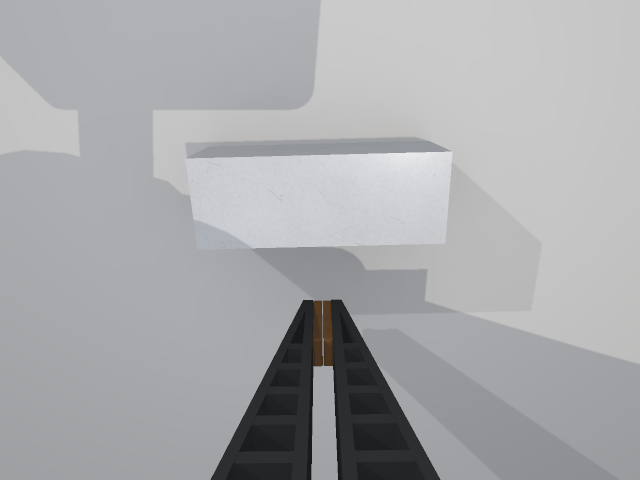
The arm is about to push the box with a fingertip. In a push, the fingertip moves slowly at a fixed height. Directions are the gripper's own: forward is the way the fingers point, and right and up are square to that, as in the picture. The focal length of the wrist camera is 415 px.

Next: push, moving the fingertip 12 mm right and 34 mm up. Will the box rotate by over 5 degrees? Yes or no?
Yes

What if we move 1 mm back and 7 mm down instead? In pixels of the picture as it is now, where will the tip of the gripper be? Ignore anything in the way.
[322, 335]
